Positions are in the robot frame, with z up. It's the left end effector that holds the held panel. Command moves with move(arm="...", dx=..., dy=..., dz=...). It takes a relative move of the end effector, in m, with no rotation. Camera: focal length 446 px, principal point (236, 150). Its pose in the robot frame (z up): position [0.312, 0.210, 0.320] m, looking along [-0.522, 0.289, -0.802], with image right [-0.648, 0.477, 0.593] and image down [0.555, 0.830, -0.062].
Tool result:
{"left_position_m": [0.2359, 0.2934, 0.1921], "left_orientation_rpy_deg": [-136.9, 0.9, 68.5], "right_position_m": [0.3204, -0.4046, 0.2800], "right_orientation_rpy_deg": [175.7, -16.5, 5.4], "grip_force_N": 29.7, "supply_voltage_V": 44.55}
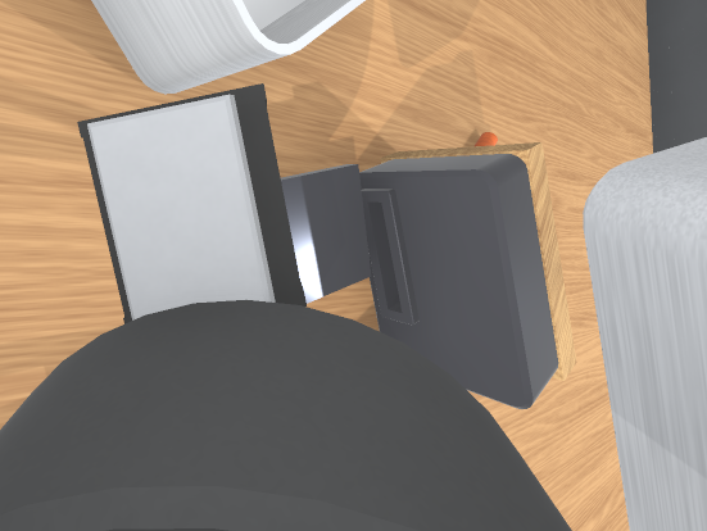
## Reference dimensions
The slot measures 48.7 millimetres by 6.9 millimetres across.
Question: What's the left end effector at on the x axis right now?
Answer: 0.2359 m
